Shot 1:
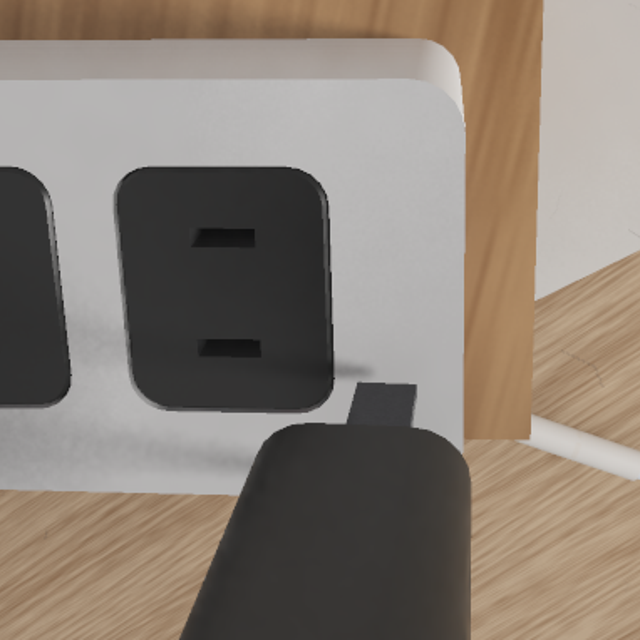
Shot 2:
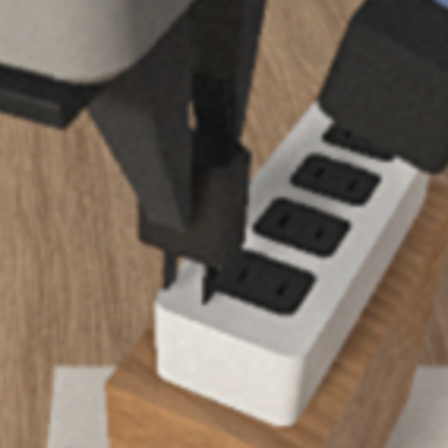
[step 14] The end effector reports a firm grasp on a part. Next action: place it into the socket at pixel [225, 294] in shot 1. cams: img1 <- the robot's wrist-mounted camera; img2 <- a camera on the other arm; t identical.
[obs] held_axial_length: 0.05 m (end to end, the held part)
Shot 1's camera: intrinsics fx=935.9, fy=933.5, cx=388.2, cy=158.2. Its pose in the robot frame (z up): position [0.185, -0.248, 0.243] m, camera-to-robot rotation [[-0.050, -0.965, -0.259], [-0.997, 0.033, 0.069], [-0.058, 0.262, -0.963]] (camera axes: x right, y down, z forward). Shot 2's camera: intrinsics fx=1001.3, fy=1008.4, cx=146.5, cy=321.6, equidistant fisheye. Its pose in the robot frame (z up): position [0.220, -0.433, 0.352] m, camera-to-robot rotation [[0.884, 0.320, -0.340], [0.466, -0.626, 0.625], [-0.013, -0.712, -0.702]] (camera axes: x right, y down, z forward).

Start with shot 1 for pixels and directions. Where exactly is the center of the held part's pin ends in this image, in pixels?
(388, 440)
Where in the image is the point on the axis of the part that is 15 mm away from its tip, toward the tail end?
(371, 530)
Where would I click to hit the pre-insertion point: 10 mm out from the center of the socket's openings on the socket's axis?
(202, 335)
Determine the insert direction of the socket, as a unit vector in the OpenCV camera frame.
[0.06, -0.26, 0.96]
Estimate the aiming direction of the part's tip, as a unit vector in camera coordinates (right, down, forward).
[0.11, -0.27, 0.96]
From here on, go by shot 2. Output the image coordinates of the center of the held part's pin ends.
(189, 292)
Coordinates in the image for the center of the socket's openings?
(263, 280)
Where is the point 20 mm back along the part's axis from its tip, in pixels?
(191, 237)
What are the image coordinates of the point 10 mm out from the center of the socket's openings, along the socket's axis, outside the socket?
(265, 255)
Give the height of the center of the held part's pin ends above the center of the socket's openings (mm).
2.0
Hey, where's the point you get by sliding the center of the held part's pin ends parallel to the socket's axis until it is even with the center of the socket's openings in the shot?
(189, 297)
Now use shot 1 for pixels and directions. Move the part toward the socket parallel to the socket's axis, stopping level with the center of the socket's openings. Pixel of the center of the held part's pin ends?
(389, 430)
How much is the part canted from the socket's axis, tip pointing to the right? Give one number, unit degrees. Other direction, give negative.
3
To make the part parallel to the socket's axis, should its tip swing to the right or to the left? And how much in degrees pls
3 degrees left
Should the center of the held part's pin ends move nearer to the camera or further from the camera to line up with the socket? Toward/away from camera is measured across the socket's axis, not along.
Nearer
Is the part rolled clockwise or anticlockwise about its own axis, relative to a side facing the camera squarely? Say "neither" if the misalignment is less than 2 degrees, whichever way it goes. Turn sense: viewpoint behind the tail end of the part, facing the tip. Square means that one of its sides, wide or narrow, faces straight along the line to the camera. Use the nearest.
Anticlockwise
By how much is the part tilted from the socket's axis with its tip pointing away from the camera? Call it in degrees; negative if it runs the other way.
-1
